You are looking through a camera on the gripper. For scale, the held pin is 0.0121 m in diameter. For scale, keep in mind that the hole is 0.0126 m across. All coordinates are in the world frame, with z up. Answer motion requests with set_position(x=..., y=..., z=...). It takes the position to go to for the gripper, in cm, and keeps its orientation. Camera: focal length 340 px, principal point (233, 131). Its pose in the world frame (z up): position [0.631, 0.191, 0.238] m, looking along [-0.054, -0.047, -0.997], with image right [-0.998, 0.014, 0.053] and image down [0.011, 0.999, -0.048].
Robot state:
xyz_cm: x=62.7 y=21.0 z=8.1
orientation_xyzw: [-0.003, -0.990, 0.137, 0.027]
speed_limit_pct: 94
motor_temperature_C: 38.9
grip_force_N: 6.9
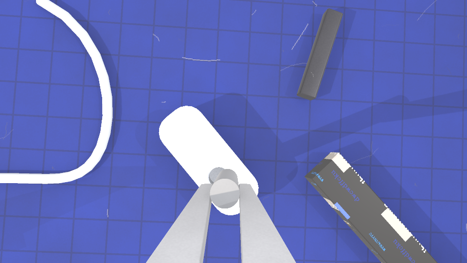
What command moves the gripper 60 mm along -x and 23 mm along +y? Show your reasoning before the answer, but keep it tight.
Now at x=62.7 y=21.0 z=8.1
Move by x=-6.0 y=2.3 z=0.0
x: 62.7 - 6.0 = 56.7
y: 21.0 + 2.3 = 23.3
z: 8.1 + 0.0 = 8.1
Answer: set_position(x=56.7, y=23.3, z=8.1)
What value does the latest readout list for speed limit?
94%
